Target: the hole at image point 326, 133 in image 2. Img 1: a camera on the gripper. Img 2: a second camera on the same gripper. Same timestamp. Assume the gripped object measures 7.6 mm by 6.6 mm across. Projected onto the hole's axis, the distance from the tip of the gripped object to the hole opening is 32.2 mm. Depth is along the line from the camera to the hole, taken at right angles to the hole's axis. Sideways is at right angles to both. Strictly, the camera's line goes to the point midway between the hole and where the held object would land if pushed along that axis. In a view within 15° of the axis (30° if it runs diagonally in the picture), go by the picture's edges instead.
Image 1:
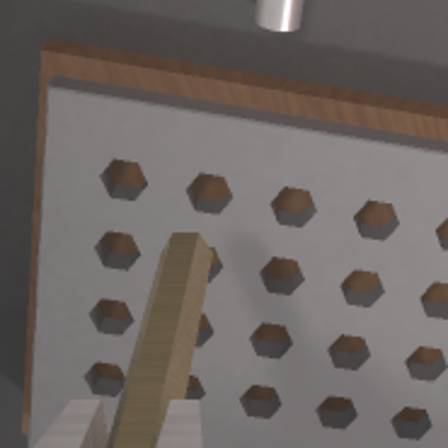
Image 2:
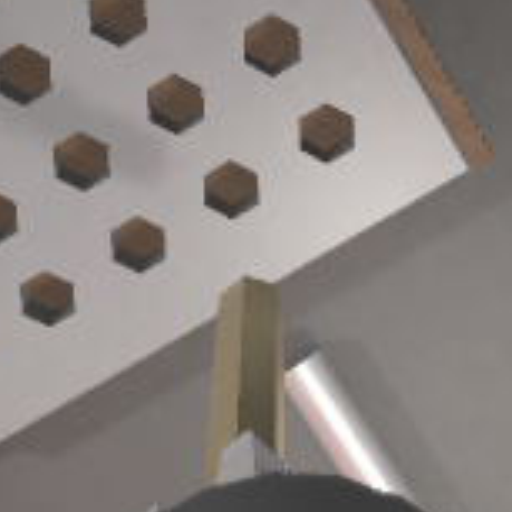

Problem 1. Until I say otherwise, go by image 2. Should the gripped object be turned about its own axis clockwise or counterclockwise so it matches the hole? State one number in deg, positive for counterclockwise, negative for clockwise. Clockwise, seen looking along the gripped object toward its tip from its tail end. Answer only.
-10
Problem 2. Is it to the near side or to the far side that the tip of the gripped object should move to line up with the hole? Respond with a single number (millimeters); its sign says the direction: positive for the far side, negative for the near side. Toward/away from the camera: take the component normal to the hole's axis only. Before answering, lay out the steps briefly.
Image 2: tip at (251, 304), hole at (326, 133)
Image 1: tip at (187, 251), hole at (124, 180)
Let g be the gap along the axis, d the offset away from image 2's camera, and s the offset to the right in image 2
s ≈ -10.1 mm
In image 2 it looks 18.1 mm out along the axis: 0.28 g + 0.96 d + 0.08 s = 18.1
In image 1 it looks 6.0 mm out along the axis: 0.41 g - 0.89 d - 0.21 s = 6.0
Solving: g = 32.0 mm, d = 10.4 mm
=> -10.4
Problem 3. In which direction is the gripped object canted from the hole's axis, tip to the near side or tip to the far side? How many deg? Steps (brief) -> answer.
Tip at (251, 304)
30 mm back along its center line: (247, 420)
If it were straight, that would be at (248, 419)
The difference has a component of 0.8 px to the far side
At about 9.34 px/mm, that's 0.8 / 9.34 = 0.1 mm
Its tail end leans asin(0.1 / 30) = 0° that way
=> 0 deg
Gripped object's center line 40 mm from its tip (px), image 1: (152, 398)
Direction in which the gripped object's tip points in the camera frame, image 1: [-0.02, -0.49, 0.87]
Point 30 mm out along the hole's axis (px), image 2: (335, 206)
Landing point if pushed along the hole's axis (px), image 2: (253, 213)
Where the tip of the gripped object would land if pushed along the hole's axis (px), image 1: (207, 170)
